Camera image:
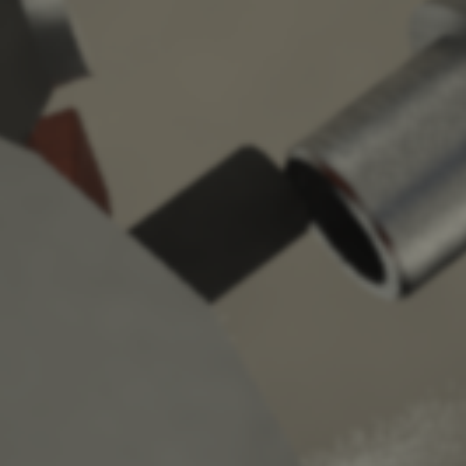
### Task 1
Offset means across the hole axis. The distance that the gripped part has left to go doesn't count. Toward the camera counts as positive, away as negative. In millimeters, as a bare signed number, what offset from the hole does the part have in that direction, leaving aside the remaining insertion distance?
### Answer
-4.3

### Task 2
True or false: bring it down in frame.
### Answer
True

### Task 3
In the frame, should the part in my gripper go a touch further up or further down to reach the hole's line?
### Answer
down

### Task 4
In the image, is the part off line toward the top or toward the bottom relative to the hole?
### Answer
Toward the top
